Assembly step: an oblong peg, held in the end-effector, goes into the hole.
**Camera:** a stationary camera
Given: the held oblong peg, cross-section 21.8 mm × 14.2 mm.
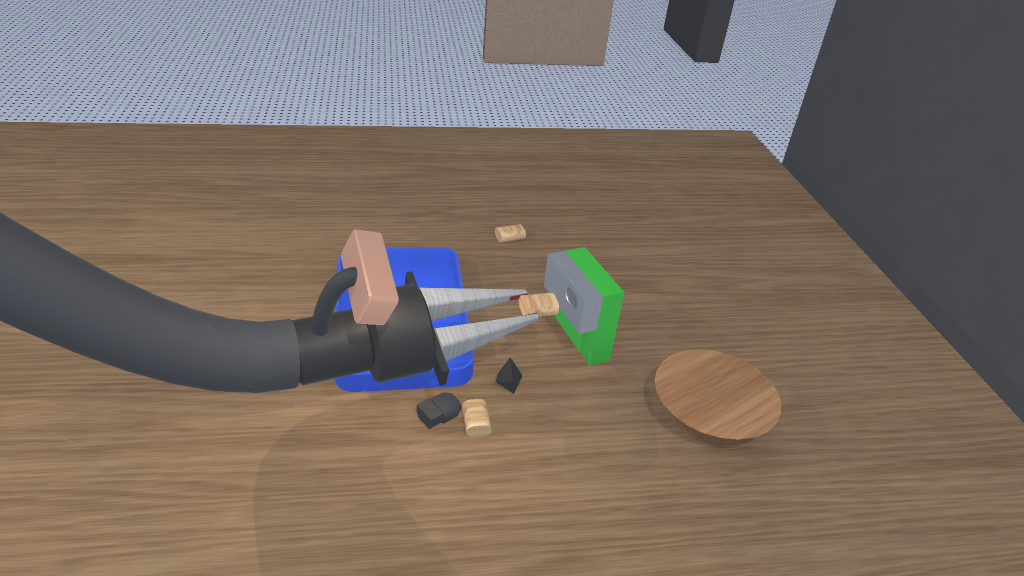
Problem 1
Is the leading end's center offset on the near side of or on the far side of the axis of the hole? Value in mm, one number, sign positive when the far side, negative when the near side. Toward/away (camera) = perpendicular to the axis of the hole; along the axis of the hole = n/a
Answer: -2
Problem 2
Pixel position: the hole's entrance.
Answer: (571, 297)
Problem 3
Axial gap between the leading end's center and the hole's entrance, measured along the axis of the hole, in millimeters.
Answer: 20 mm
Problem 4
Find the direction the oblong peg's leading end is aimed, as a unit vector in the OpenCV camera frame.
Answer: [0.90, -0.07, 0.43]
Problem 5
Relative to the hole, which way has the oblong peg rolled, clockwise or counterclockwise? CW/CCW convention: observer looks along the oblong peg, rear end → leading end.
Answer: clockwise
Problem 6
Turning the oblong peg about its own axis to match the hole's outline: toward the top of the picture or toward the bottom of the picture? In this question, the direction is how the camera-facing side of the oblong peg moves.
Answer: up
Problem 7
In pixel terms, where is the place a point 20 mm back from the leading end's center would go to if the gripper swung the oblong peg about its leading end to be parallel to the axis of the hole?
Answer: (534, 307)
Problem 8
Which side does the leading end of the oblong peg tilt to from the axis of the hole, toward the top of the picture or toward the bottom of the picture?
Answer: down
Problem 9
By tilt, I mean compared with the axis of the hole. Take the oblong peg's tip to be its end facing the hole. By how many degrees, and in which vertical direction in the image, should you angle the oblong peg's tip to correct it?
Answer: 6° up
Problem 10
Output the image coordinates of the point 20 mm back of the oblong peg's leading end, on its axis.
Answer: (534, 305)
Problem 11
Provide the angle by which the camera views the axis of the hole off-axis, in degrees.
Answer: 65
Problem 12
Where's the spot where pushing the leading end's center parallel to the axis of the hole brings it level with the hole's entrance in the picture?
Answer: (572, 299)
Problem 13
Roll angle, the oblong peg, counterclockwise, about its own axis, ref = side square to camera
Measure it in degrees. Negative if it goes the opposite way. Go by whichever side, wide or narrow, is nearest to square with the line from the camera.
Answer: 35
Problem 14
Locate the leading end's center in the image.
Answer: (553, 303)
